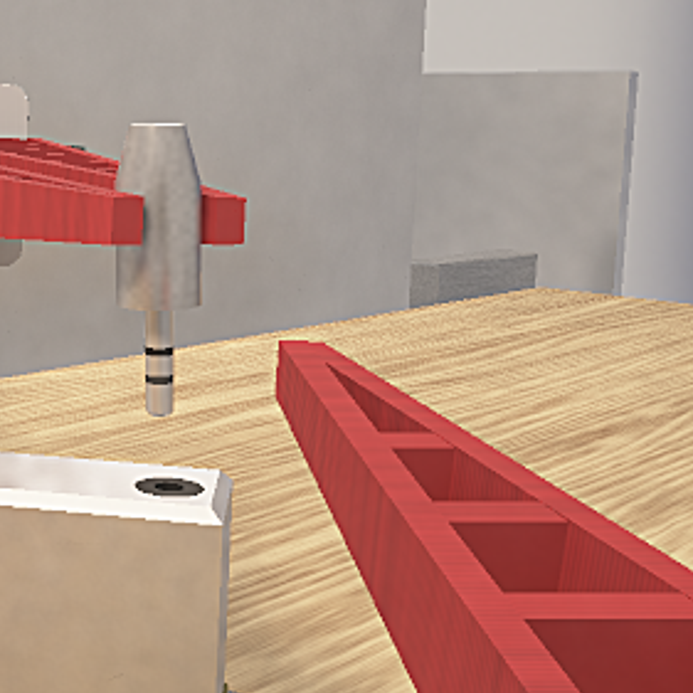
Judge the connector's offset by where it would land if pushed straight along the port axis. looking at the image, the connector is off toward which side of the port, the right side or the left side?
the left side
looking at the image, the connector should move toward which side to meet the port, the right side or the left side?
the right side
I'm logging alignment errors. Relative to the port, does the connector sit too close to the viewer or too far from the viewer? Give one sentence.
It sits too far from the viewer.
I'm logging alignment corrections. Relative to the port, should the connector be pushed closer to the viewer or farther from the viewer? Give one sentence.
It should be pushed closer to the viewer.
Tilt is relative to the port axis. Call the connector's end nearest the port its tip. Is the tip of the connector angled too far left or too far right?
Too far right
